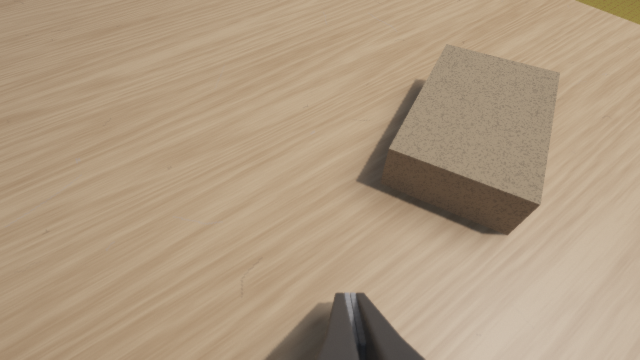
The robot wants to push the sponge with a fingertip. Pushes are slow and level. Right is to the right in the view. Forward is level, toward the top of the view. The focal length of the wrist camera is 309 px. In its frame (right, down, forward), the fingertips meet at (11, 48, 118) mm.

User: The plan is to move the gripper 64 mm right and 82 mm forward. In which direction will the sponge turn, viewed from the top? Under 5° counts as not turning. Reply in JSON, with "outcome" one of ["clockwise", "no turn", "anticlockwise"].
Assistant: {"outcome": "no turn"}

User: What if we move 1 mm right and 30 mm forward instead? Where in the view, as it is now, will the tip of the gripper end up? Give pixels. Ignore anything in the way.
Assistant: (349, 234)

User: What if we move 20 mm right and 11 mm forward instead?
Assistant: (397, 276)
